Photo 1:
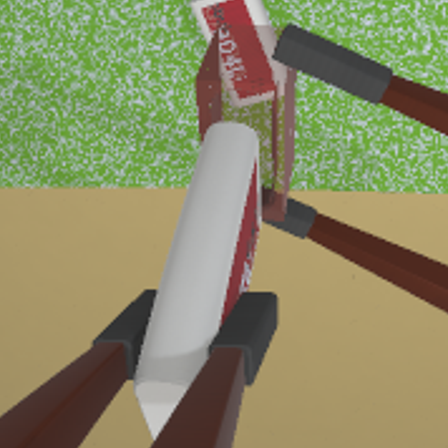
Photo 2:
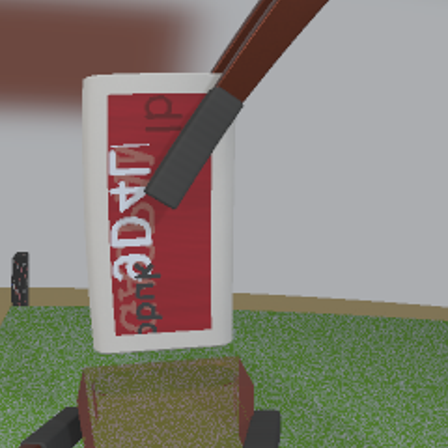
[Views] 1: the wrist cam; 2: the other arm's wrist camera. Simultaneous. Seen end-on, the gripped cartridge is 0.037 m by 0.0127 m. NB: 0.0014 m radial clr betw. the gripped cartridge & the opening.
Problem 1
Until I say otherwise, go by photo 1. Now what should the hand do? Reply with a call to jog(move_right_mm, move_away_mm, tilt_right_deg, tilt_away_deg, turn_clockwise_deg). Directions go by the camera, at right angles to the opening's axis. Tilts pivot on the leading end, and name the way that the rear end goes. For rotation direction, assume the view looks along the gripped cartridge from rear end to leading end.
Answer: jog(0.3, 0.4, 0, 0, 0)
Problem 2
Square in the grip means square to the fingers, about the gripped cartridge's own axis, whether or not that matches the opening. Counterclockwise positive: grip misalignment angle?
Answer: -6°
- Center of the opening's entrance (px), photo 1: [242, 156]
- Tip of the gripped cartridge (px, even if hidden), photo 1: [235, 180]
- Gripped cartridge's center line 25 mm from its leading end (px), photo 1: [216, 256]
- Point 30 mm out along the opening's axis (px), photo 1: [221, 242]
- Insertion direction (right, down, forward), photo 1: [0.03, -0.75, 0.66]
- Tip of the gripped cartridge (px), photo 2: [163, 342]
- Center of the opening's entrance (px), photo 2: [163, 376]
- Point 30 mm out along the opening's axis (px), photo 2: [158, 267]
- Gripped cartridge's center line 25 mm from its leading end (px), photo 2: [159, 249]
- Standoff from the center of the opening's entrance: 10 mm
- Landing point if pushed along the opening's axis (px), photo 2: [165, 375]
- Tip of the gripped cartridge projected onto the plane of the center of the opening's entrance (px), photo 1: [241, 154]
